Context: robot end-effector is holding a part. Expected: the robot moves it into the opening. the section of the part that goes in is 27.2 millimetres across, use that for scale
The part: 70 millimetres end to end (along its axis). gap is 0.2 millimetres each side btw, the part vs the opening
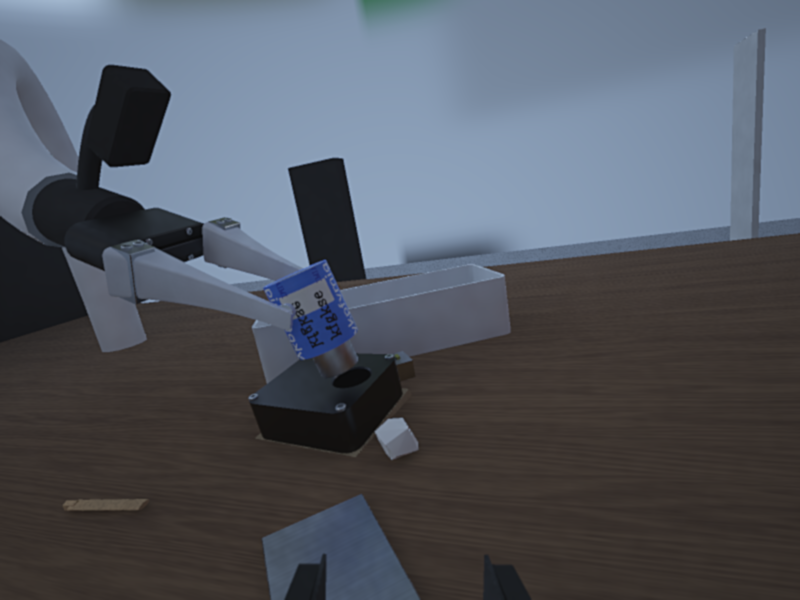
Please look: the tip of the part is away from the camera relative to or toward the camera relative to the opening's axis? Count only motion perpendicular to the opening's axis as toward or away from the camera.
Toward
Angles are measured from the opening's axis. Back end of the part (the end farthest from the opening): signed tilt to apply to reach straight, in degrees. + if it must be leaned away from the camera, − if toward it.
-8.1°
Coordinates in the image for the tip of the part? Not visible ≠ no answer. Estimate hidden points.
[340, 368]
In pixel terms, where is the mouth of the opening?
[351, 377]
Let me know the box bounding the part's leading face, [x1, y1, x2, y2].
[322, 358, 357, 378]
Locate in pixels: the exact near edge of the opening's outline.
[354, 385]
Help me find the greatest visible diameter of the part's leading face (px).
39 px
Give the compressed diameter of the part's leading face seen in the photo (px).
11 px
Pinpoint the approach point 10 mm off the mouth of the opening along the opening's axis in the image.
[348, 364]
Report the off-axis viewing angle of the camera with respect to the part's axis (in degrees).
73.7°
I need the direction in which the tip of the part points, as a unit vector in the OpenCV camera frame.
[0.39, 0.90, 0.20]
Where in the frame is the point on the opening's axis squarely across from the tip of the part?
[347, 360]
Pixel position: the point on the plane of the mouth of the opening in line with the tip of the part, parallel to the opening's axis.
[345, 384]
